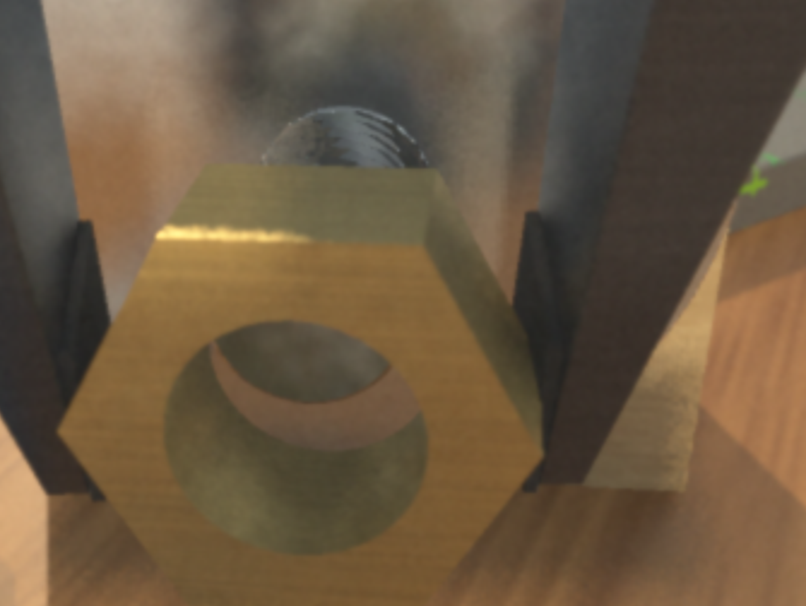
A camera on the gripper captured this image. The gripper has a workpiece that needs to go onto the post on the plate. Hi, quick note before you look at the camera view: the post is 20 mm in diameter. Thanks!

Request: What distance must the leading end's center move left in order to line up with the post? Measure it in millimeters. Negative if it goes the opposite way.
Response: 2.6
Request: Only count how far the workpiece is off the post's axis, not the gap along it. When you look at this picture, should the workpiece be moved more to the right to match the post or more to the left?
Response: left
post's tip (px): [305, 311]
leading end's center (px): [323, 348]
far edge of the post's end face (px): [278, 396]
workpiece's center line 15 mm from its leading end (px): [298, 431]
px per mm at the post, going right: 11.2
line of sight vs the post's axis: 25 deg
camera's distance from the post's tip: 11.7 cm
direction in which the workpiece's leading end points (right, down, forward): [0.14, -0.54, 0.83]
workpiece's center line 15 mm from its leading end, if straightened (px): [298, 431]
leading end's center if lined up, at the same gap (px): [296, 334]
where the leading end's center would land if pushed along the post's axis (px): [330, 324]
